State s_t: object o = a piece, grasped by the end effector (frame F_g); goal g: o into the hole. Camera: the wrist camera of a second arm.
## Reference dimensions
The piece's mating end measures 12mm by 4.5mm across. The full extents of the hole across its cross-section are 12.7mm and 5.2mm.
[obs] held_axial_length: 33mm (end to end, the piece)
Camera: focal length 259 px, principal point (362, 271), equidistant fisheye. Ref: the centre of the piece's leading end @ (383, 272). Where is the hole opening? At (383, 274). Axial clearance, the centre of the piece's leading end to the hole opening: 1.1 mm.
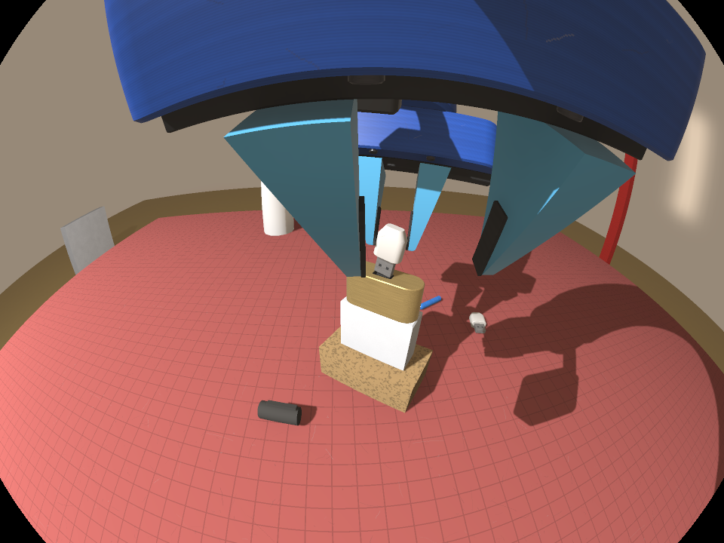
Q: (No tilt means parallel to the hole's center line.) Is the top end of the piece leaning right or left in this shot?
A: Right.

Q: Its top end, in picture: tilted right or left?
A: right
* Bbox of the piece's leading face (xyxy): [373, 267, 392, 278]
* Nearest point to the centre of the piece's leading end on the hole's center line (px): (383, 273)

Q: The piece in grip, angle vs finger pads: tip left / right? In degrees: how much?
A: 7 degrees left
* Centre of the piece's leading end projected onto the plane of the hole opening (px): (383, 274)
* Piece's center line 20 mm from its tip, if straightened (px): (385, 244)
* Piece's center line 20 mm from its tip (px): (390, 246)

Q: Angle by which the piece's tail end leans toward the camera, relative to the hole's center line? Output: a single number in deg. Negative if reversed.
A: 3

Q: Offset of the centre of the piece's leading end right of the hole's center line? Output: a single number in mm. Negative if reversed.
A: -0.1

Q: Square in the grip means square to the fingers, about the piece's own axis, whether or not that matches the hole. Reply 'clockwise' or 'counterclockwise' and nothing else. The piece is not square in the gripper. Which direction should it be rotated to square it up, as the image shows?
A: counterclockwise
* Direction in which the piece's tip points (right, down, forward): [-0.18, 0.83, 0.53]
